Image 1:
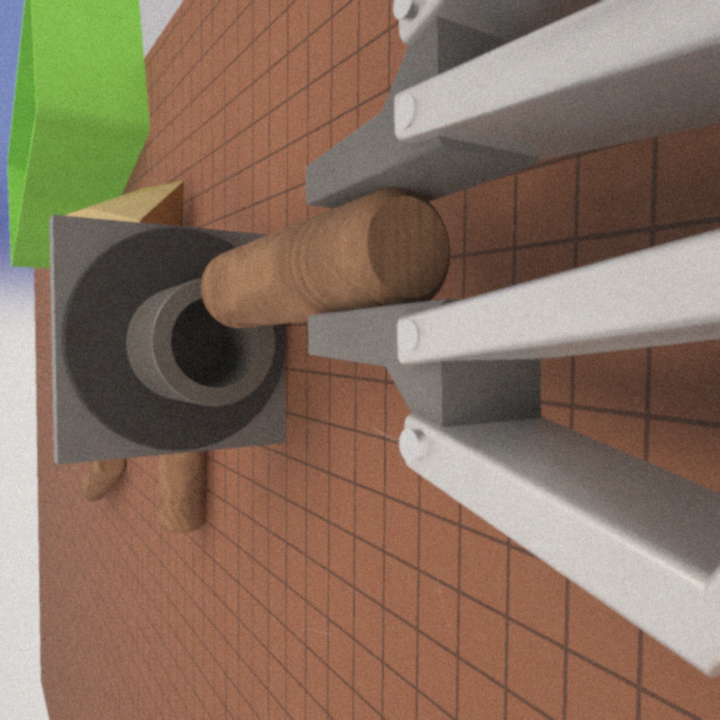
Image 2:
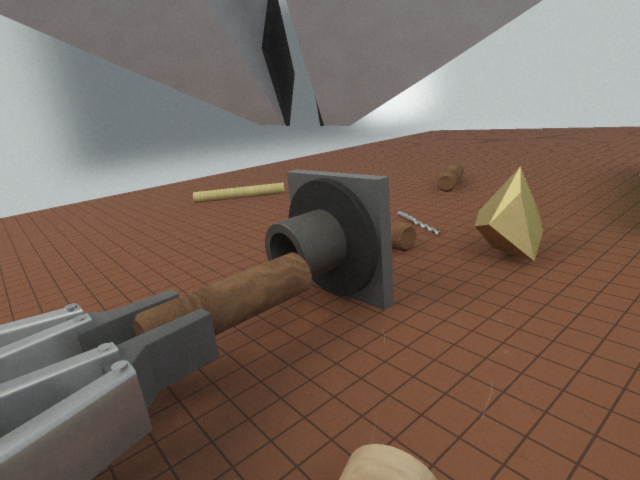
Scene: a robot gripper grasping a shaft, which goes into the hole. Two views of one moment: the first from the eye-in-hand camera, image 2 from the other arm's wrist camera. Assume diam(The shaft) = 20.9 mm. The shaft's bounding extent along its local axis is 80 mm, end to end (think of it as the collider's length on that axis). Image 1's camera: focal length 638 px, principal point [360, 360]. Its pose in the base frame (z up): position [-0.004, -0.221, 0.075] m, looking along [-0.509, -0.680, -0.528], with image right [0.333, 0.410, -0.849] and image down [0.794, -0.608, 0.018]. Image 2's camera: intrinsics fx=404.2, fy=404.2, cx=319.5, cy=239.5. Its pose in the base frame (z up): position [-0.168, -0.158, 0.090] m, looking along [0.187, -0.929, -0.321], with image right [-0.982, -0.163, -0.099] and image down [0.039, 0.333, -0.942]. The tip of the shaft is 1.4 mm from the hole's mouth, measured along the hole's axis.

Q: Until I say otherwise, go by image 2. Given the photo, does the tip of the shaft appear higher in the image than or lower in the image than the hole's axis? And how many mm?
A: Lower, 11 mm

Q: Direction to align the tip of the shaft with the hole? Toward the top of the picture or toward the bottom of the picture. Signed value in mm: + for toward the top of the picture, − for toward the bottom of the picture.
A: 11

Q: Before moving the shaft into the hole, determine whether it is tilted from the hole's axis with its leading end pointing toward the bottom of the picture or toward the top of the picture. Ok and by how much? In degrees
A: 0 degrees

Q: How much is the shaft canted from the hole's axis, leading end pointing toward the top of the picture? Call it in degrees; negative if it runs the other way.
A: 0

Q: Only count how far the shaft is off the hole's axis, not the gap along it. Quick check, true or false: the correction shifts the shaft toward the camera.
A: False

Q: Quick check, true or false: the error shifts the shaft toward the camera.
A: True
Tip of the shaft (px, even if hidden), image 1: [236, 290]
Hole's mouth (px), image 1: [217, 341]
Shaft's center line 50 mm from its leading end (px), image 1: [324, 268]
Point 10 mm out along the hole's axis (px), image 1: [230, 340]
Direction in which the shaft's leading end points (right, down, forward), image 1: [-0.53, 0.00, 0.85]
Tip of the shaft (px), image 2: [300, 271]
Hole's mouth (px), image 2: [284, 255]
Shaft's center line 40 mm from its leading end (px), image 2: [232, 301]
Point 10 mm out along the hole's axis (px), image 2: [268, 261]
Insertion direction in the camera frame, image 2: [0.73, -0.29, 0.62]
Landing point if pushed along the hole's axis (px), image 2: [302, 270]
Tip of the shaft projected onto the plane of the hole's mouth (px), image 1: [234, 290]
